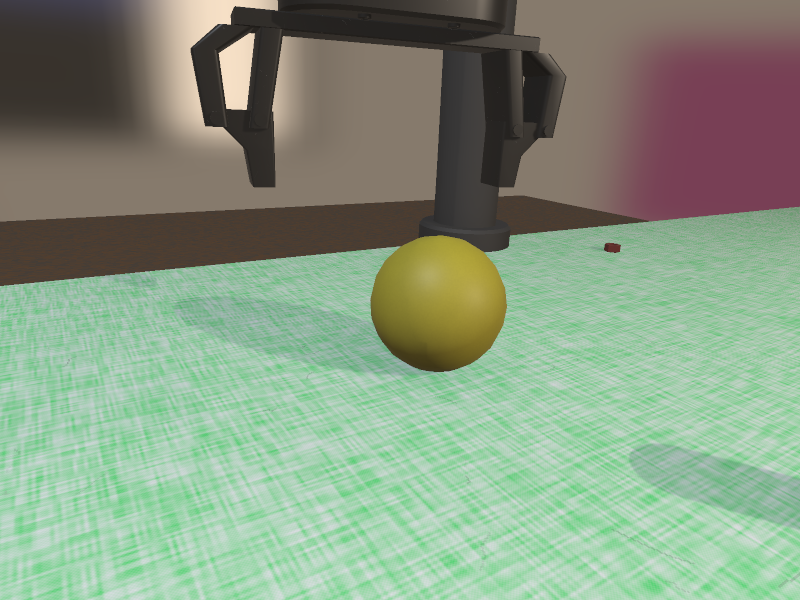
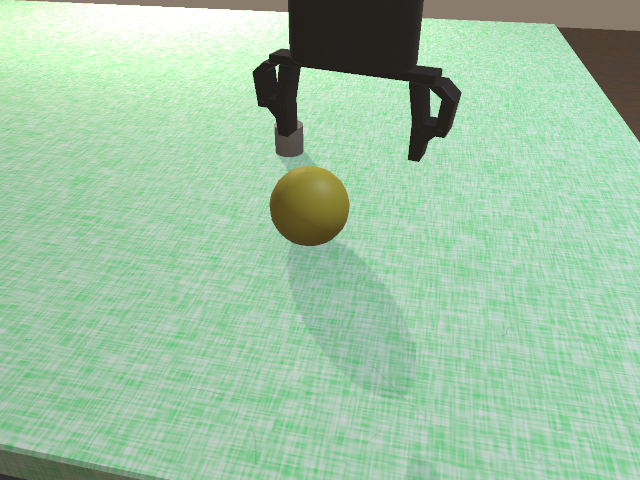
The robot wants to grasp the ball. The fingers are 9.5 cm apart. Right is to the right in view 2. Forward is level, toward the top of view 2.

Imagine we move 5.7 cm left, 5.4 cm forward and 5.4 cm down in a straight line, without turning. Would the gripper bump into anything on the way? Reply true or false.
true
